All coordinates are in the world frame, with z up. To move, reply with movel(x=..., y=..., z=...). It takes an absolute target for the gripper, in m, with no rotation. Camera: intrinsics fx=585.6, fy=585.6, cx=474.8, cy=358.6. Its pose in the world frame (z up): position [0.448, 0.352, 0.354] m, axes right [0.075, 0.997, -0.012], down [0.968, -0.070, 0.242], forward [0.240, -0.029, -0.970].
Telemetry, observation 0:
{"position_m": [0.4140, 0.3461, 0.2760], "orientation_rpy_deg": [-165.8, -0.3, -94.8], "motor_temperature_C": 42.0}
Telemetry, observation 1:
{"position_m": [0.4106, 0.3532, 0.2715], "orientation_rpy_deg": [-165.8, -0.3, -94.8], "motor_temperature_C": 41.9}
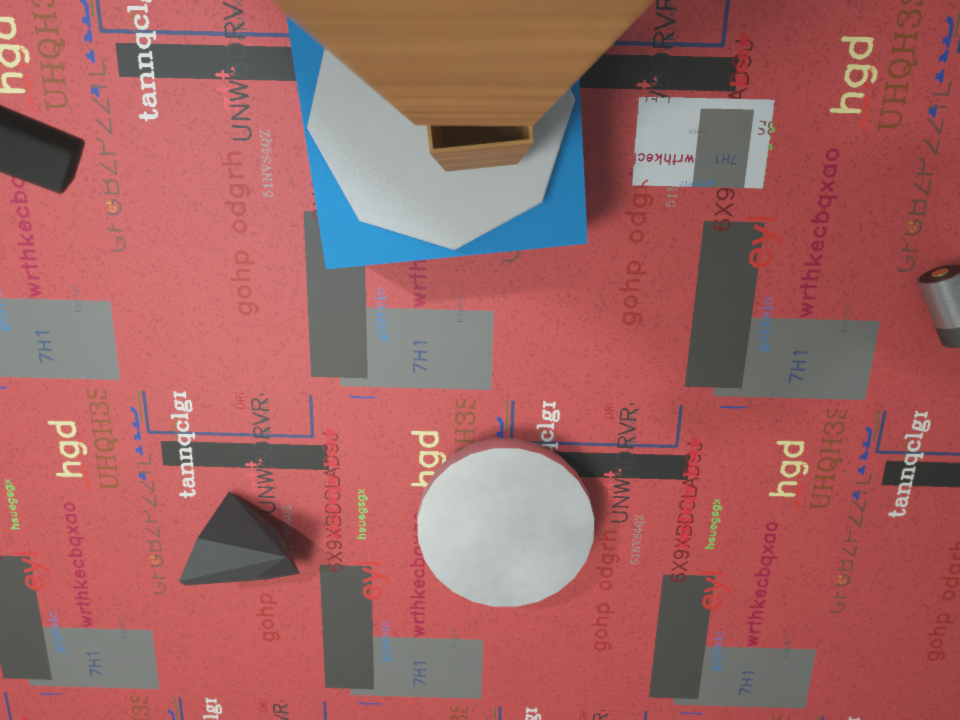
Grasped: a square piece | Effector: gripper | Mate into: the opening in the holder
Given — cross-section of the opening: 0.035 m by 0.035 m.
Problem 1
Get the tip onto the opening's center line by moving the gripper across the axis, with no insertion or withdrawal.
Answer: movel(x=0.4116, y=0.3534, z=0.2715)

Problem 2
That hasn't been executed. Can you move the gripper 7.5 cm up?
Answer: movel(x=0.4106, y=0.3532, z=0.3465)

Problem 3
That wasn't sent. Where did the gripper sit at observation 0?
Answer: [0.4140, 0.3461, 0.2760]

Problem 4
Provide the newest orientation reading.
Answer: [-165.8, -0.3, -94.8]
